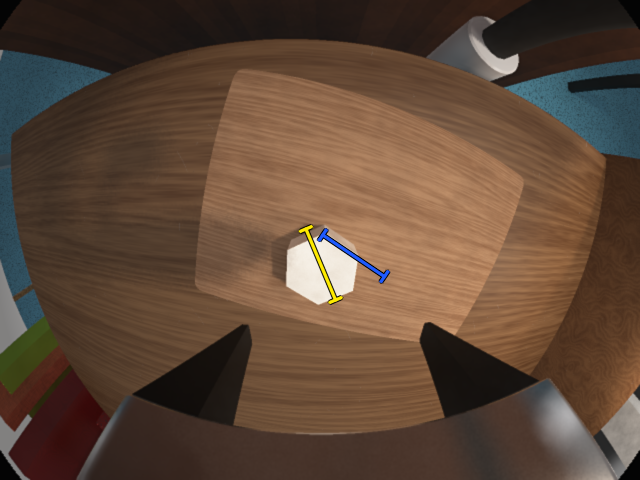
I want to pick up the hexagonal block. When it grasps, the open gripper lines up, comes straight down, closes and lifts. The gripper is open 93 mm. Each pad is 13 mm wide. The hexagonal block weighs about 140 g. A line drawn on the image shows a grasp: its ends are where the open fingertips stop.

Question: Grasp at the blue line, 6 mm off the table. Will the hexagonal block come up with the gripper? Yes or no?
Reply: No
